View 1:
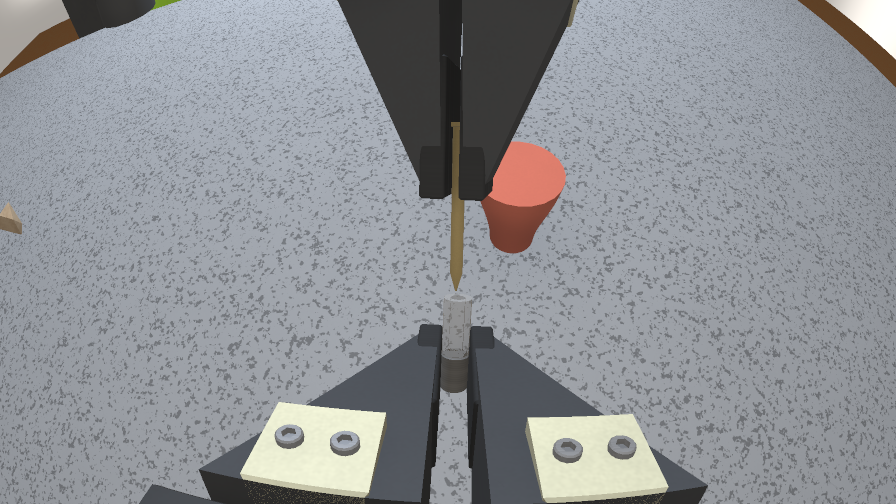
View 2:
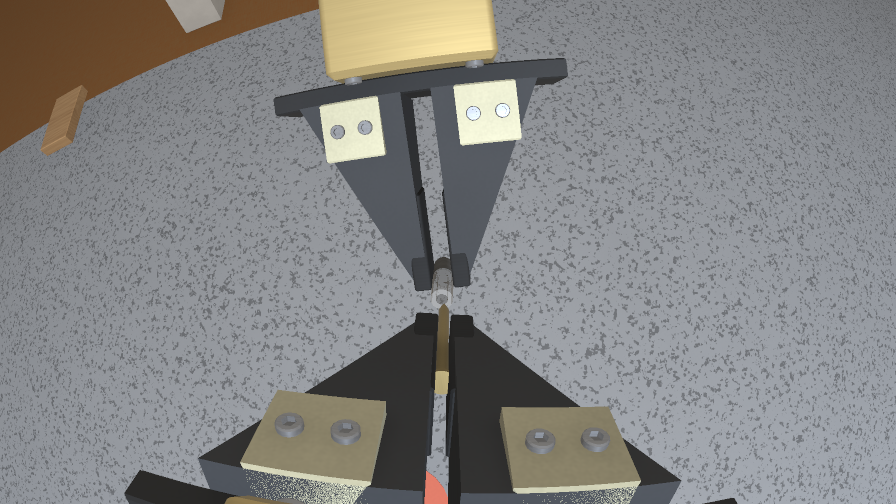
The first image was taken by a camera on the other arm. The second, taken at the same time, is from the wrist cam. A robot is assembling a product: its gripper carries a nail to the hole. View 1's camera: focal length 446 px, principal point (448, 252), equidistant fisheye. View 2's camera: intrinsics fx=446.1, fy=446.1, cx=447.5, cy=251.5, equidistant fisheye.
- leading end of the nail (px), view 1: (455, 290)
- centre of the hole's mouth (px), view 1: (458, 297)
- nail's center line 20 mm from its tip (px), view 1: (457, 207)
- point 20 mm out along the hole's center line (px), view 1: (462, 213)
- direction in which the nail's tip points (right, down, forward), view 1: [-0.02, 0.97, 0.24]
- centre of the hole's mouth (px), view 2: (441, 299)
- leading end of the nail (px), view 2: (444, 304)
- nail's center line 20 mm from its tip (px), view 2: (442, 338)
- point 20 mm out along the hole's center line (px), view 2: (439, 336)
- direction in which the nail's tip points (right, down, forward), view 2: [0.01, -0.34, 0.94]
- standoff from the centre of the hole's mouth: 1.5 mm
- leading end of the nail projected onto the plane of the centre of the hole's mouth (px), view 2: (444, 301)
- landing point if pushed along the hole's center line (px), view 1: (455, 296)
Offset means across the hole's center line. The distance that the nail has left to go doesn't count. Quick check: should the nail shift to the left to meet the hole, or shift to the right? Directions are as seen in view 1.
It should shift to the right.
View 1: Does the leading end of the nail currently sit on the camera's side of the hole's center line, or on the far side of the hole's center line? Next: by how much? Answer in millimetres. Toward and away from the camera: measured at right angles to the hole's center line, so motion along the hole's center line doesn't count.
0.8 mm to the far side
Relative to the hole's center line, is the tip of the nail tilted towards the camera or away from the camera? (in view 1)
away
